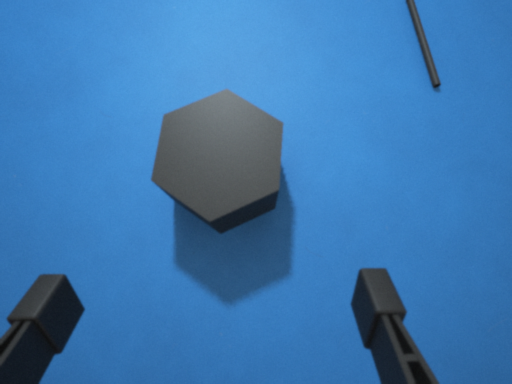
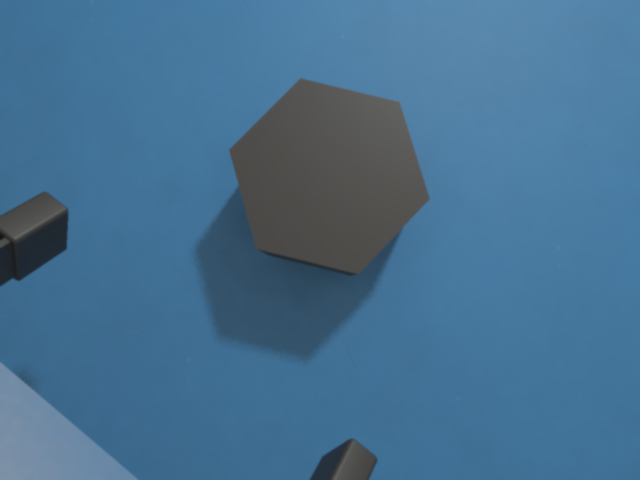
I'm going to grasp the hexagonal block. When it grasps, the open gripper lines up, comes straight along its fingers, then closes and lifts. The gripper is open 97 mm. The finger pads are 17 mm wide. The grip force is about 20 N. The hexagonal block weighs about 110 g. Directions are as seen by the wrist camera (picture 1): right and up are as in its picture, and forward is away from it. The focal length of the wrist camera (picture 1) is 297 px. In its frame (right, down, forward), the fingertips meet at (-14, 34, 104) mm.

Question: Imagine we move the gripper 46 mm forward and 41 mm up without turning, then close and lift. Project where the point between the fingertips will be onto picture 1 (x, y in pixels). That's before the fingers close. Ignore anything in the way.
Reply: (228, 178)

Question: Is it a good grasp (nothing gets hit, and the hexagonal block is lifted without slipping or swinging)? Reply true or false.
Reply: true
